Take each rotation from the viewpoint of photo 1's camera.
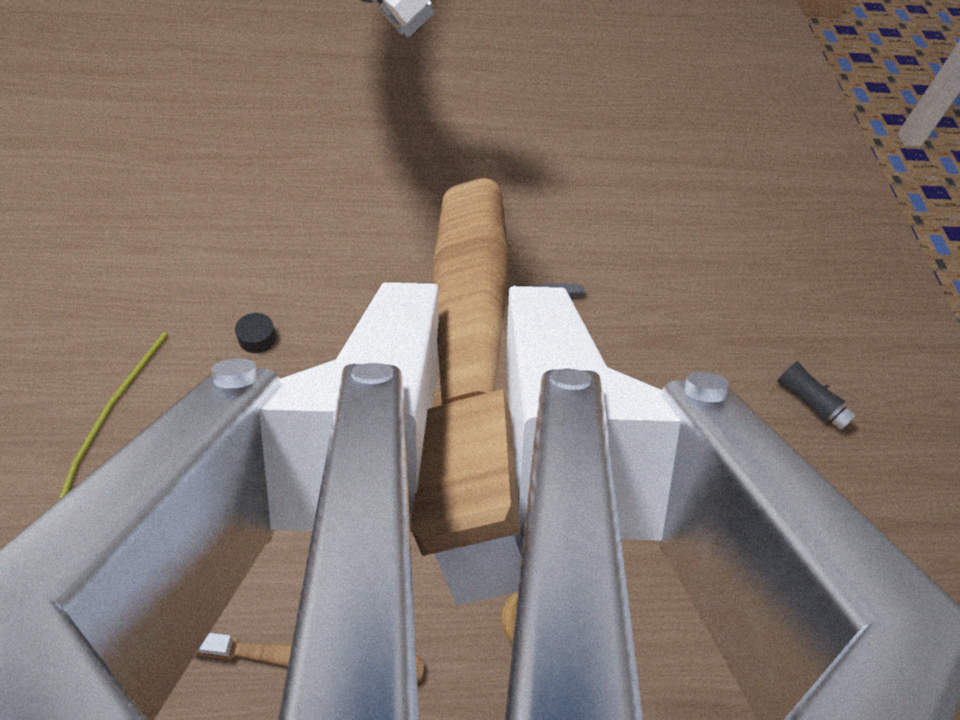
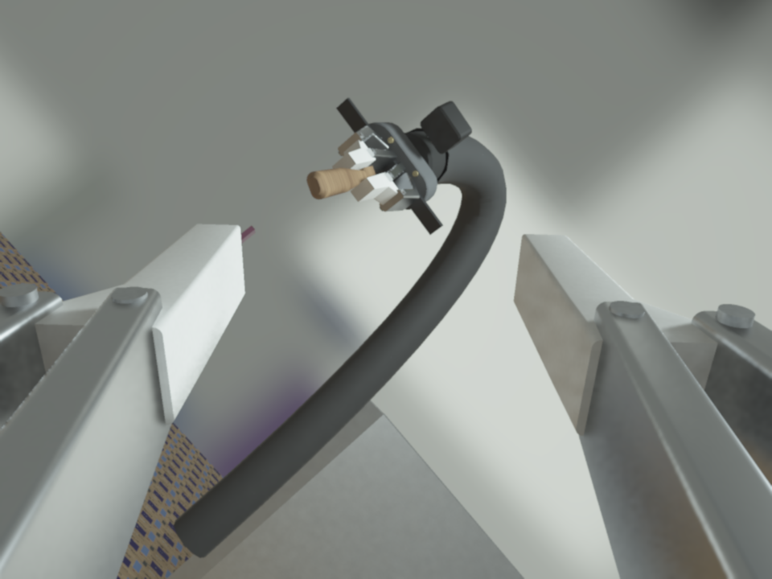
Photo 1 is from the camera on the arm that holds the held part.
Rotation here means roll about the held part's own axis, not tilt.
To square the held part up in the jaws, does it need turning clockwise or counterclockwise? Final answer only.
clockwise
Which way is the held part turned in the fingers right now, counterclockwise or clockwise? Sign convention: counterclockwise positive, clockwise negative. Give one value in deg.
18
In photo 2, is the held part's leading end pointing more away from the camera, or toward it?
toward
